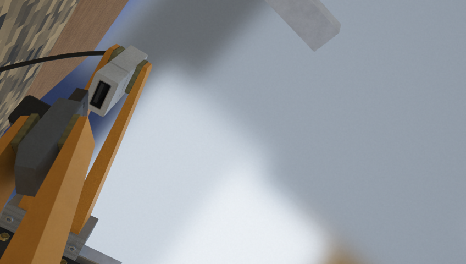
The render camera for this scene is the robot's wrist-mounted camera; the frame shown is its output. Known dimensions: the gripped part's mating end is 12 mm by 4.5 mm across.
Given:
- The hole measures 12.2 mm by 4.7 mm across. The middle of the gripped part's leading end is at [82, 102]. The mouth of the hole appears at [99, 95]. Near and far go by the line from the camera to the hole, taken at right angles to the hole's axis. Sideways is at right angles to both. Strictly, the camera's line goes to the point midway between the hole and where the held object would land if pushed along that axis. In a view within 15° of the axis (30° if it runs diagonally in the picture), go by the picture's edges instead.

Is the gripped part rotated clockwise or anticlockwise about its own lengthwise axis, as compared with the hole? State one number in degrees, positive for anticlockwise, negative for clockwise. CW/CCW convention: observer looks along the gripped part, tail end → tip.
+16
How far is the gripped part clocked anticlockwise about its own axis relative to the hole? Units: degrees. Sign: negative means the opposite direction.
+16
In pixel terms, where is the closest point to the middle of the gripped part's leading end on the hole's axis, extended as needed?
[85, 108]
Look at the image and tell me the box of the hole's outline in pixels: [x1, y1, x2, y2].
[89, 79, 110, 109]
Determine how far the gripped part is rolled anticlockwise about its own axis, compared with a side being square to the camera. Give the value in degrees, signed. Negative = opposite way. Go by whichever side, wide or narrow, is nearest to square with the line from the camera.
+27
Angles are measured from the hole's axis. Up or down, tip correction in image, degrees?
Down 7°
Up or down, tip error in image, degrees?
Up 7°
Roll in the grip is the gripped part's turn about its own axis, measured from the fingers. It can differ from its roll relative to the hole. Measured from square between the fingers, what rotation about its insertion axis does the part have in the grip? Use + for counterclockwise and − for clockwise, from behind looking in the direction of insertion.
-13°
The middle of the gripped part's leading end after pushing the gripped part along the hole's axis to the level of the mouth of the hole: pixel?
[97, 89]
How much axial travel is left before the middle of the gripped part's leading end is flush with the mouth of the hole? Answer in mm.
14 mm
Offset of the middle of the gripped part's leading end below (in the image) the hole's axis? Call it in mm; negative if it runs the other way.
-2
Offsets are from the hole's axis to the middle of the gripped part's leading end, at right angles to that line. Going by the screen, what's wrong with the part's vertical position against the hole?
It's high
